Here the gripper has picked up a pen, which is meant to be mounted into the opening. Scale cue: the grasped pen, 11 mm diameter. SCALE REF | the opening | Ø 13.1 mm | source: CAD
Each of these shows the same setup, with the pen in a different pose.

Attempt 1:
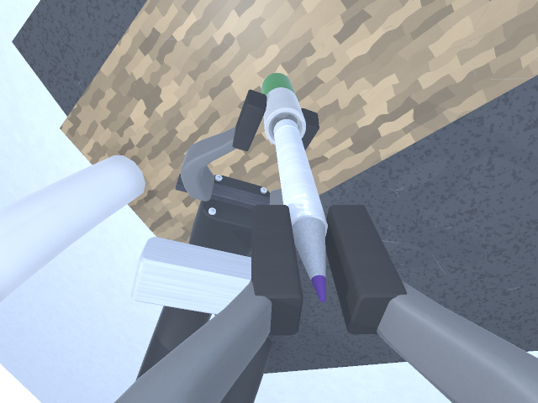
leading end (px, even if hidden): [285, 130]
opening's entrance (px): [285, 128]
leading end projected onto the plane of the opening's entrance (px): [285, 128]

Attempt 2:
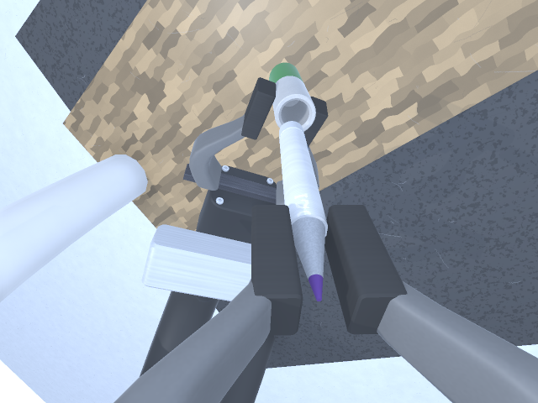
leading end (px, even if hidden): [291, 132]
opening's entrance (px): [295, 115]
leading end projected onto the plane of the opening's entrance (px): [289, 126]

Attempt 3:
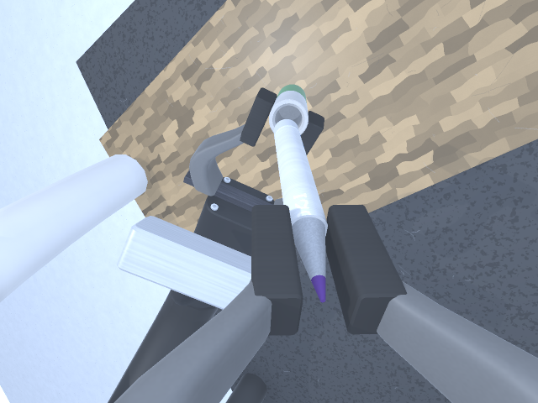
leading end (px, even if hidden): [285, 130]
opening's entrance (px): [288, 120]
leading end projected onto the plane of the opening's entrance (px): [286, 124]

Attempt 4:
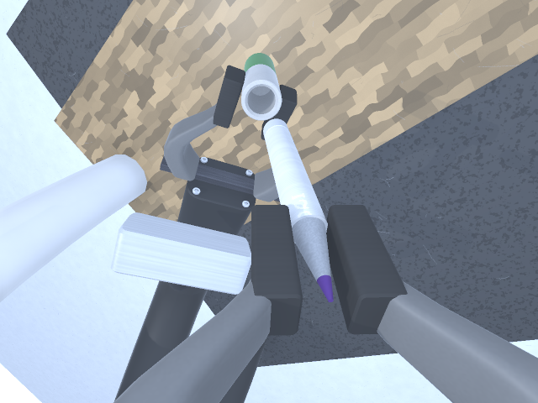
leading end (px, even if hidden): [275, 129]
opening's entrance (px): [261, 101]
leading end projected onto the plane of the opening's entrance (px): [273, 119]

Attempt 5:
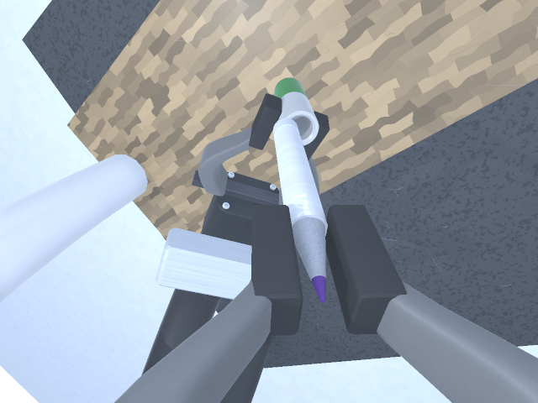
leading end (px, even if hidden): [285, 129]
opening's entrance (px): [300, 129]
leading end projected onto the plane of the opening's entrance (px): [282, 117]

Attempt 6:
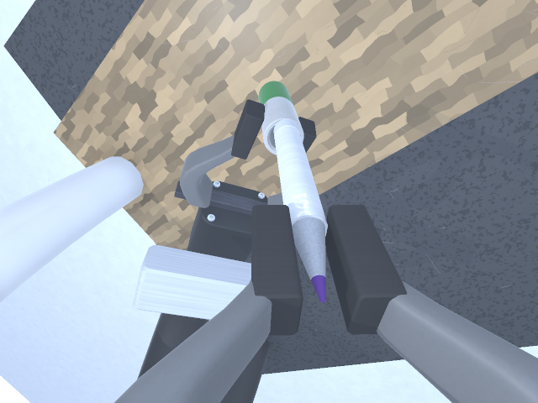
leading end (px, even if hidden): [285, 130]
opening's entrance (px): [283, 138]
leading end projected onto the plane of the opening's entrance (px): [285, 128]

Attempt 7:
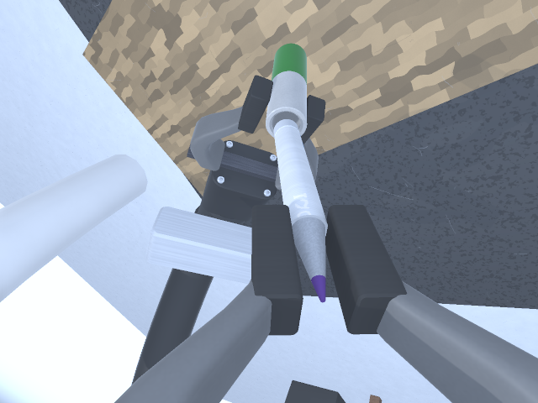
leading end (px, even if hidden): [285, 130]
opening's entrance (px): [286, 125]
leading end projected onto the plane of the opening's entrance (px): [286, 125]
